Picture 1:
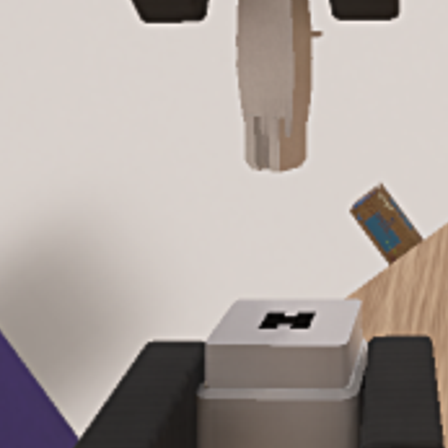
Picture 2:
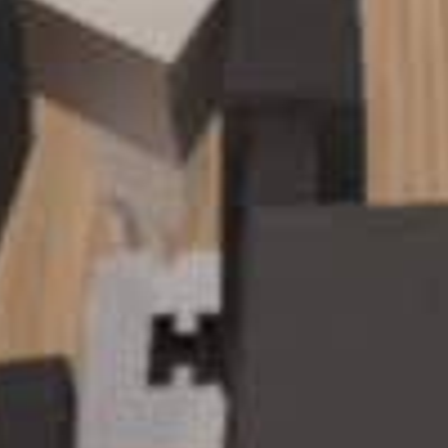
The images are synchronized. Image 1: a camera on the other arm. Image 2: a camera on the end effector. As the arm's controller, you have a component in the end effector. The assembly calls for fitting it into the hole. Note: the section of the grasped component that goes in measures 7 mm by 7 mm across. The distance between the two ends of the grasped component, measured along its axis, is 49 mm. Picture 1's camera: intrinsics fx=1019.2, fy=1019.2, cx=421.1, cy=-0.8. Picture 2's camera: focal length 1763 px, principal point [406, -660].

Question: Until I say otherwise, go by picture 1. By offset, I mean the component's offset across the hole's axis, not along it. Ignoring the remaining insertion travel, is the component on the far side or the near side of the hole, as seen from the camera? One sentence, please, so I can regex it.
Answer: It is on the far side.
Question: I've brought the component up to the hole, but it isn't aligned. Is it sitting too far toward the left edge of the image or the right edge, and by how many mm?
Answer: The left edge, 1.3 mm
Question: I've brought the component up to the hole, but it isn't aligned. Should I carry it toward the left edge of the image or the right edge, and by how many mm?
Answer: The right edge, 1.3 mm
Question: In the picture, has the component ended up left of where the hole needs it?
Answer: Yes
